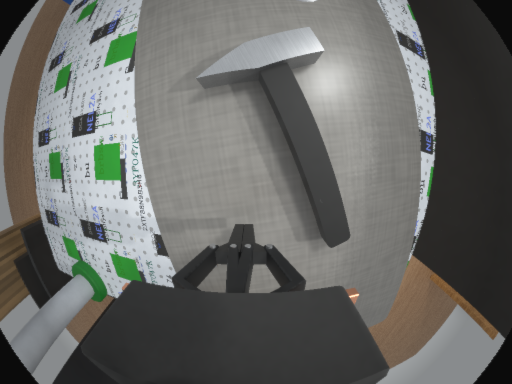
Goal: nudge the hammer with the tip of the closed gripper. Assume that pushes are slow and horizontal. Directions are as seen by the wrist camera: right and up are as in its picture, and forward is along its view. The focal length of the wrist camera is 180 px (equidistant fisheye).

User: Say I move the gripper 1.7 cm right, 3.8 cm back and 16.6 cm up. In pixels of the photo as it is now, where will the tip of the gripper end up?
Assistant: (262, 51)

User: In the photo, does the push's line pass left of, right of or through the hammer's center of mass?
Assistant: Left of it

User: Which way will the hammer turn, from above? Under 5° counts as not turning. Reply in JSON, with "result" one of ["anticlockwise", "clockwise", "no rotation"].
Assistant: {"result": "clockwise"}

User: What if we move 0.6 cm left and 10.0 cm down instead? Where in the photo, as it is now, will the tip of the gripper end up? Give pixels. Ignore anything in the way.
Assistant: (240, 313)

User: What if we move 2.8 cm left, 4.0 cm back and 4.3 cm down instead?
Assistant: (208, 287)
